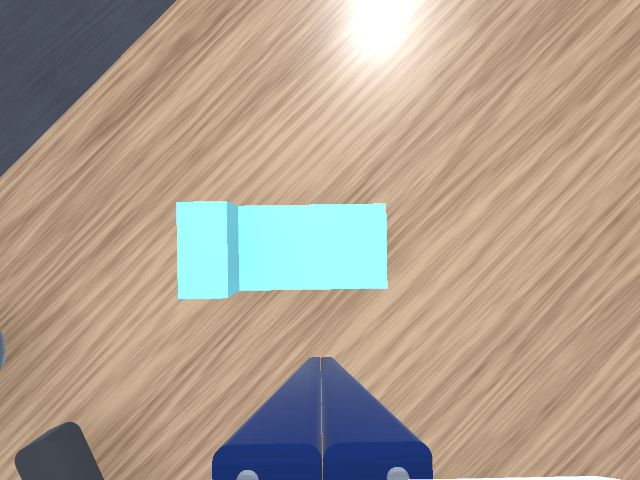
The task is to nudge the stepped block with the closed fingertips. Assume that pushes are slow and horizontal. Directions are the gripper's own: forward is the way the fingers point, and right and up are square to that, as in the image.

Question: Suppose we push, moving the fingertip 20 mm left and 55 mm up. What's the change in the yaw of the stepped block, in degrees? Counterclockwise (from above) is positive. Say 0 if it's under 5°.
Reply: 0

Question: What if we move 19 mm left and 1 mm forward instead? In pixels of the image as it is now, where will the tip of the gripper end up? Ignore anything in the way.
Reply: (285, 361)
